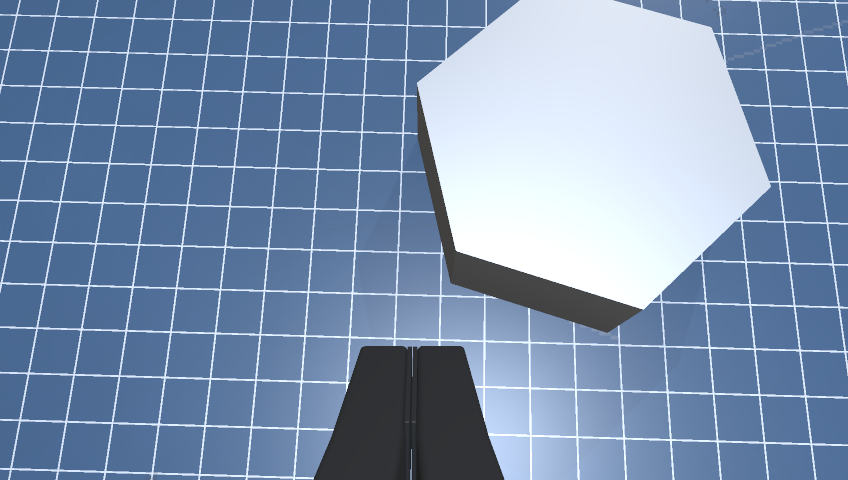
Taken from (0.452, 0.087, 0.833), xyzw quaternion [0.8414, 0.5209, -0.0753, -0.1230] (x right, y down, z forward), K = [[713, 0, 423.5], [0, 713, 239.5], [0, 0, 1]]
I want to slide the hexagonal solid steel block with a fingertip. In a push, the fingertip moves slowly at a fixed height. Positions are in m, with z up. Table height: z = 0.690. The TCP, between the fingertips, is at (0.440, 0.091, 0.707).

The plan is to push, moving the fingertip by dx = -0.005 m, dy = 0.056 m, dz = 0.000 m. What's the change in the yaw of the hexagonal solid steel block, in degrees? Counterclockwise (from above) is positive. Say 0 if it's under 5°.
31

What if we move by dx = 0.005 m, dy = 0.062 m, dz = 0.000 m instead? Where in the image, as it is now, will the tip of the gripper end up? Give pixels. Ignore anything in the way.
(728, 250)

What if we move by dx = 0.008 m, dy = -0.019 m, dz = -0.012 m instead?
(342, 468)

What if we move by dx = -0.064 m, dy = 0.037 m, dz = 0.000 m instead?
(437, 7)

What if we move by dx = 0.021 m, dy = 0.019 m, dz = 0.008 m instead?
(575, 435)
